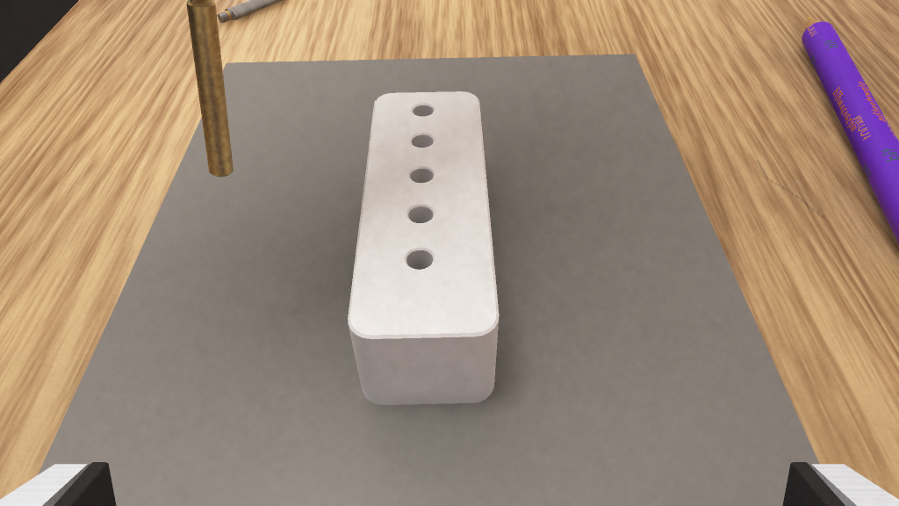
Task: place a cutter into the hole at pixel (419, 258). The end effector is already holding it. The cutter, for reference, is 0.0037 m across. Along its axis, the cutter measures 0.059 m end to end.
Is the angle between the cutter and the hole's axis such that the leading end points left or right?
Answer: Left
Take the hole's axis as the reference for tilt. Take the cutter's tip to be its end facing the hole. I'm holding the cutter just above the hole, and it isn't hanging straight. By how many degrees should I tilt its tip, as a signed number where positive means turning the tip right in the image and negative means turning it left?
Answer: 9.3°
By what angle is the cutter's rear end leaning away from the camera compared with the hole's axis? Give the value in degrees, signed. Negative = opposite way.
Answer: +7.7
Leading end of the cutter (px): (221, 172)
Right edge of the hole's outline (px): (432, 255)
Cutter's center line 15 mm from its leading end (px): (210, 82)
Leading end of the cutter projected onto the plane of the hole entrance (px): (252, 260)
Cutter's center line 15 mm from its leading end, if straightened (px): (192, 90)
